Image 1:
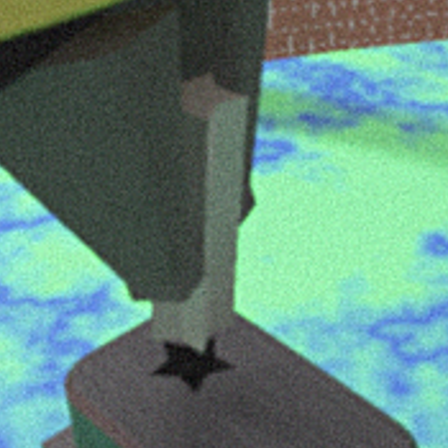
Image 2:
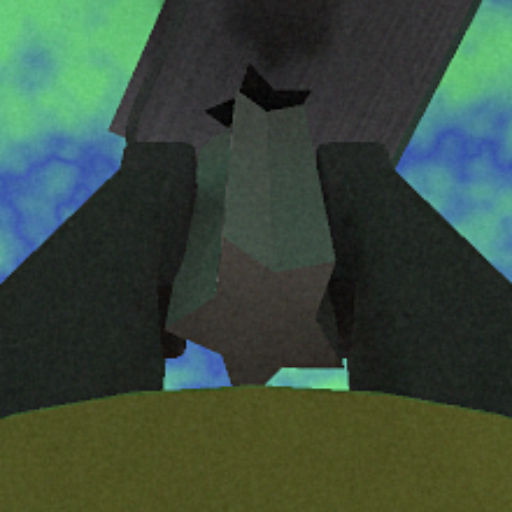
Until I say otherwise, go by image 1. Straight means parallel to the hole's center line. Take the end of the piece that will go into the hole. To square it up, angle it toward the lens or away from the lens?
Toward the lens
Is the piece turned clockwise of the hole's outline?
No.
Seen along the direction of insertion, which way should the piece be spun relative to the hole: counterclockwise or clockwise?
It should be spun clockwise.
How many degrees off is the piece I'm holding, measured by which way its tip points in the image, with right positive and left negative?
-3°
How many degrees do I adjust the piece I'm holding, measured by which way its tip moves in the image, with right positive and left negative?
3°
